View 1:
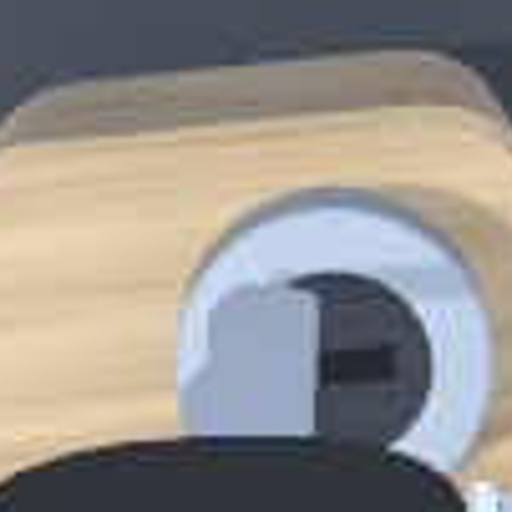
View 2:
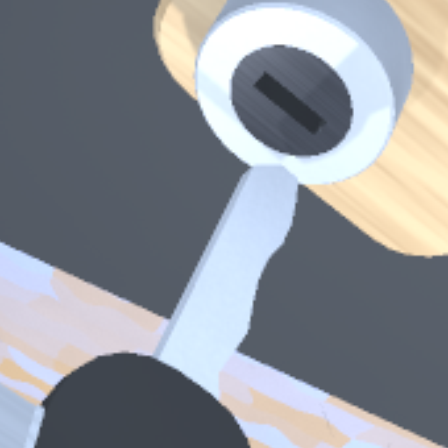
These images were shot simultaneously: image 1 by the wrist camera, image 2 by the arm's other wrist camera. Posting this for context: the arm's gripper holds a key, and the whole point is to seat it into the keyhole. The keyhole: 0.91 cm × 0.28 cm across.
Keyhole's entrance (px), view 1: (333, 368)
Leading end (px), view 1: (257, 301)
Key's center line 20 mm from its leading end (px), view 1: (241, 391)
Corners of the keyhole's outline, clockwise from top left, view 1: (271, 356), (392, 344), (396, 379), (275, 392)
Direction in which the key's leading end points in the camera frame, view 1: [0.00, -0.14, 0.99]
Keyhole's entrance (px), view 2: (290, 103)
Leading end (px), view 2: (283, 176)
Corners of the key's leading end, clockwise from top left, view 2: (269, 174), (281, 164), (298, 178), (285, 188)
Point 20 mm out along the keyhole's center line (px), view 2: (228, 224)
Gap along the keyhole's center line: 3 mm
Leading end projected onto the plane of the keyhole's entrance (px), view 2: (291, 160)
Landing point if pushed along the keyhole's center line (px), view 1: (259, 289)

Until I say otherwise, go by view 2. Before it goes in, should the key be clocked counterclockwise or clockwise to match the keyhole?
counterclockwise

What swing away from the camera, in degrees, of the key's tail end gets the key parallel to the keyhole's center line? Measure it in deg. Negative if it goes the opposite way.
-0.2

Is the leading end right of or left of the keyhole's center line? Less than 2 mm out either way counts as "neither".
Right

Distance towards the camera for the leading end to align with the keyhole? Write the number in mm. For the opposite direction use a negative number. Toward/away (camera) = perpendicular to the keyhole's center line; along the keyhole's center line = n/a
8
